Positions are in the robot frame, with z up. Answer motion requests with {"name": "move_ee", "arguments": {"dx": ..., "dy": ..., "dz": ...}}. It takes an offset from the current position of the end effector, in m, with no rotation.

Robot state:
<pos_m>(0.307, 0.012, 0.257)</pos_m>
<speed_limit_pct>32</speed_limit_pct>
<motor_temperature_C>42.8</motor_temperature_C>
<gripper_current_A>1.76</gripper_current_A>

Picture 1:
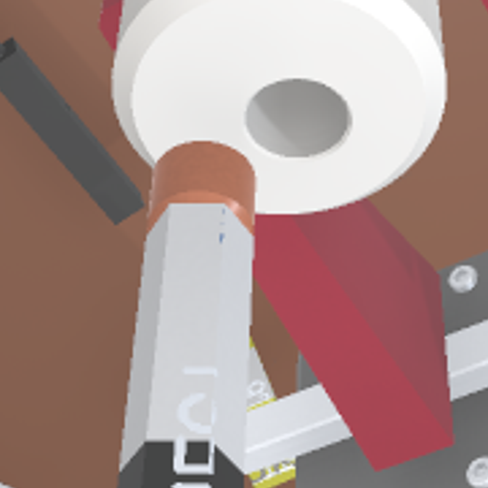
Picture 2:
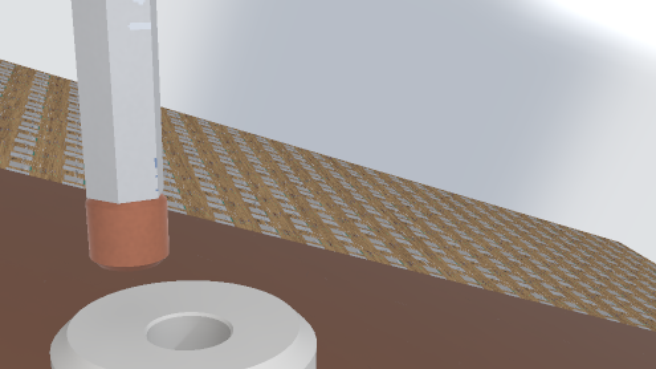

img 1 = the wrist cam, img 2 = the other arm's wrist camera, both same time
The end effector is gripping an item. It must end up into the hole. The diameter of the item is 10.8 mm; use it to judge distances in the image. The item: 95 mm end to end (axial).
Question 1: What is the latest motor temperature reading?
42.8 C
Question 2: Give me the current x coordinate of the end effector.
0.307
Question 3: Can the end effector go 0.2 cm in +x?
{"name": "move_ee", "arguments": {"dx": 0.002, "dy": 0.000, "dz": 0.000}}
